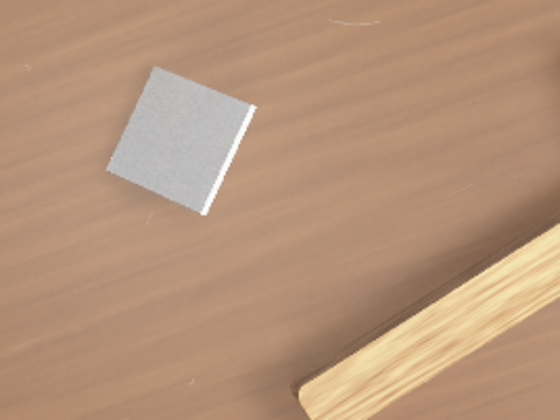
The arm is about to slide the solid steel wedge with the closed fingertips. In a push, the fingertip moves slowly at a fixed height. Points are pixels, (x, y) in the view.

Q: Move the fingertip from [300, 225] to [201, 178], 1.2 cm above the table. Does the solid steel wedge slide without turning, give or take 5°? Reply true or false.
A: false
